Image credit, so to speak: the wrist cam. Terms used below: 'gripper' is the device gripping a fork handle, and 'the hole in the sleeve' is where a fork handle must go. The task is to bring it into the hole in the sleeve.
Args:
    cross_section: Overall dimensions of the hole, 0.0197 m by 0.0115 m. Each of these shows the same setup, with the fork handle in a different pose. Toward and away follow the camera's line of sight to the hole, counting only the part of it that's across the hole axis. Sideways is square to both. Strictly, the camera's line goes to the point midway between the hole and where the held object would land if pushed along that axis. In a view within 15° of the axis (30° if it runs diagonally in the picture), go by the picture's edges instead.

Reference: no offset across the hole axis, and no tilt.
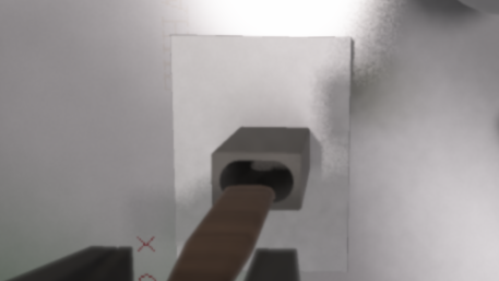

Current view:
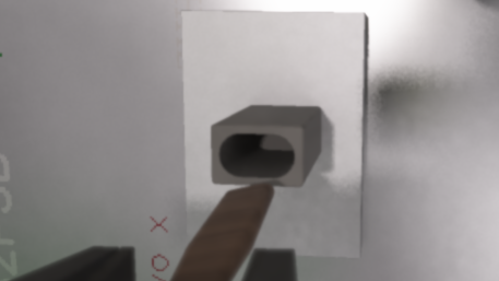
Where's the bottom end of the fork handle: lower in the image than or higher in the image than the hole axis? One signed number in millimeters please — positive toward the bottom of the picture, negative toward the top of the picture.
+7.9

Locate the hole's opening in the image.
(256, 155)

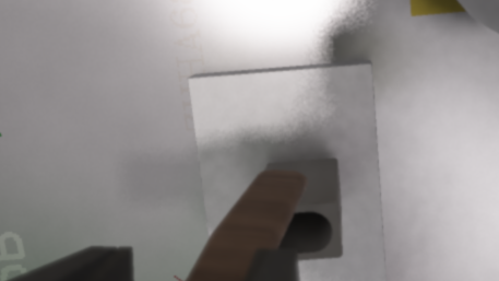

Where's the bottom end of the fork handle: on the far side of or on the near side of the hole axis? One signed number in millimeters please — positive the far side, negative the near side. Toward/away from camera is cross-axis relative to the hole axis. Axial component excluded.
-16.6

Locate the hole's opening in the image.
(295, 233)
